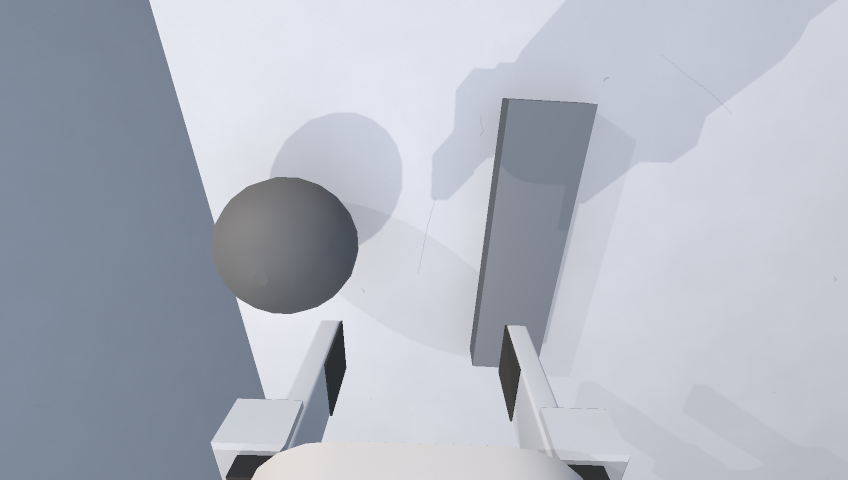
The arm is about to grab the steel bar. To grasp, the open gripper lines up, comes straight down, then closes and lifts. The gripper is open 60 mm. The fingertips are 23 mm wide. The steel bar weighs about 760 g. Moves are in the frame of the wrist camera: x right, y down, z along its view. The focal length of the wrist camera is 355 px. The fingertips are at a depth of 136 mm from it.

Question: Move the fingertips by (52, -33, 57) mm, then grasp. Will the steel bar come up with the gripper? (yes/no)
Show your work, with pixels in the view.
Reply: Open fingertips: (464, 252) and (574, 255)
Their height above the table: 11 mm
Way in: clear.
The fingers overlap it by 5 mm from their tips.
Width at the pads: 40 mm
Once gripped, the pads press on it head-on.
Weight: about 760 g
Center of mass: (521, 249), 1 mm horizontally from the middle of where it's gripped
The pads can hold that.
Answer: yes
